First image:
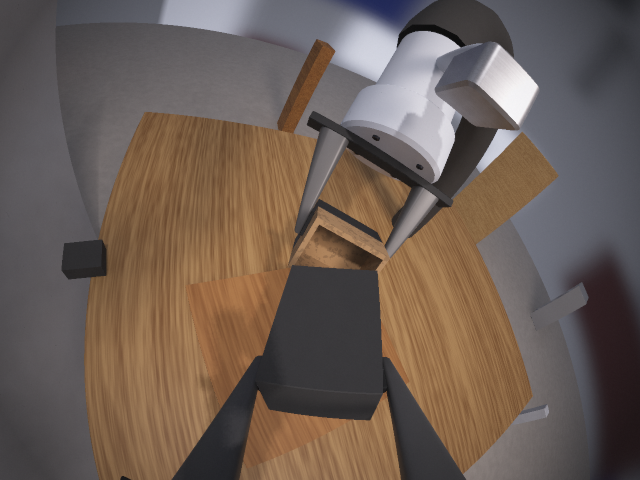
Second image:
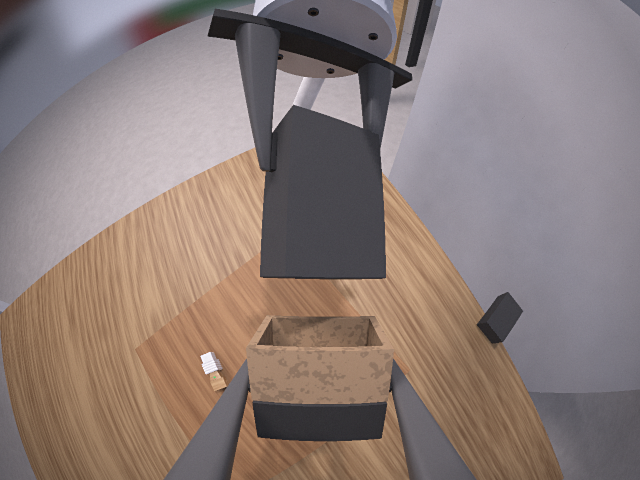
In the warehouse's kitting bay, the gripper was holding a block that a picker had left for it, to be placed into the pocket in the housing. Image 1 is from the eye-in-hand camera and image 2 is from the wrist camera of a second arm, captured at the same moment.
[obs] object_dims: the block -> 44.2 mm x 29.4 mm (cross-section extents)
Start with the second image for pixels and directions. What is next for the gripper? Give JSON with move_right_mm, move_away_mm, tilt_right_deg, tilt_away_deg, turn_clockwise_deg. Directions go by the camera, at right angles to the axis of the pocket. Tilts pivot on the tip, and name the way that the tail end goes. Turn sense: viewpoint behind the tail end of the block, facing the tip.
{"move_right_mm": -0.6, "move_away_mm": -6.2, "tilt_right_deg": 0, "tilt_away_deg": -12, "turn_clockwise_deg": 30}
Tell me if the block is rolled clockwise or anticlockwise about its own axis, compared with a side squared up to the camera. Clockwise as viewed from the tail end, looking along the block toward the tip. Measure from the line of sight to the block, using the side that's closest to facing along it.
Anticlockwise
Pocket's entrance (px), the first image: (339, 262)
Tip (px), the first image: (333, 288)
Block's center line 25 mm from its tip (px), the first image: (329, 323)
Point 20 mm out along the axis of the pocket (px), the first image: (340, 279)
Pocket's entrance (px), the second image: (320, 331)
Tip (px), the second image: (321, 278)
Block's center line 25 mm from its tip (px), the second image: (322, 219)
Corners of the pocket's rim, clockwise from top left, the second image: (272, 317), (369, 318), (383, 345), (256, 344)
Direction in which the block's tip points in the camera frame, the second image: [-0.01, 0.99, -0.16]
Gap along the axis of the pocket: 20.7 mm
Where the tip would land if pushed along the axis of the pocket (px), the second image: (321, 325)
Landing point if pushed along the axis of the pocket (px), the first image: (332, 270)
